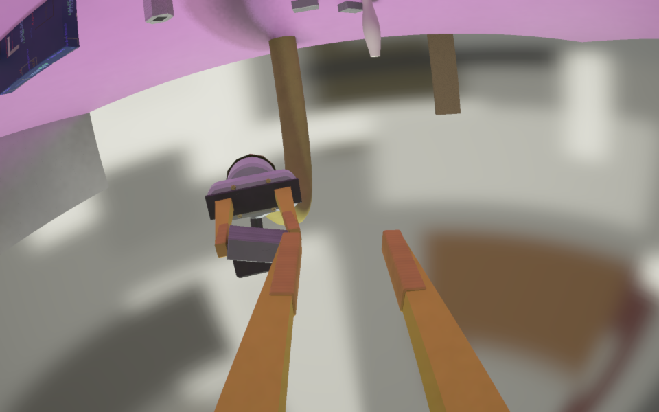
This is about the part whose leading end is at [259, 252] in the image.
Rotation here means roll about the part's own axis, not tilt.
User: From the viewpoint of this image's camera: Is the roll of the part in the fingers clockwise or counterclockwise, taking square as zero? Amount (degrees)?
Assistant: clockwise, 17°

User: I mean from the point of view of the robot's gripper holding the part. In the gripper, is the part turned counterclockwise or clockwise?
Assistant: counterclockwise

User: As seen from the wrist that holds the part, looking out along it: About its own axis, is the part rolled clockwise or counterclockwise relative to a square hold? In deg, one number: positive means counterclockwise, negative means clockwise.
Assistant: 17

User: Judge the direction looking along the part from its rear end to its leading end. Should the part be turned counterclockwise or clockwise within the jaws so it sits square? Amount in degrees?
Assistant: clockwise, 17°
